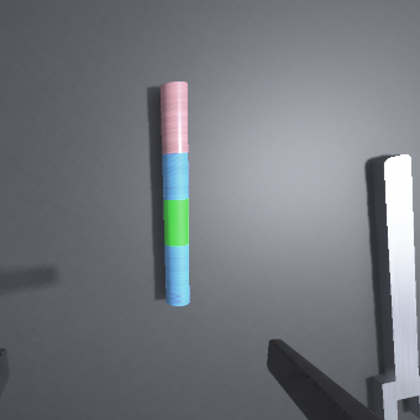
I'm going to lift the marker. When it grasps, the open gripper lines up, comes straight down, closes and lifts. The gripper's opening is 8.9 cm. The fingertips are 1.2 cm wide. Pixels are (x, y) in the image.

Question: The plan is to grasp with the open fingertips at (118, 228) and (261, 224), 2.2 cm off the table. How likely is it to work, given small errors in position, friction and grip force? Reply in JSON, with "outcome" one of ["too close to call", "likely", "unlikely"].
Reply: {"outcome": "unlikely"}
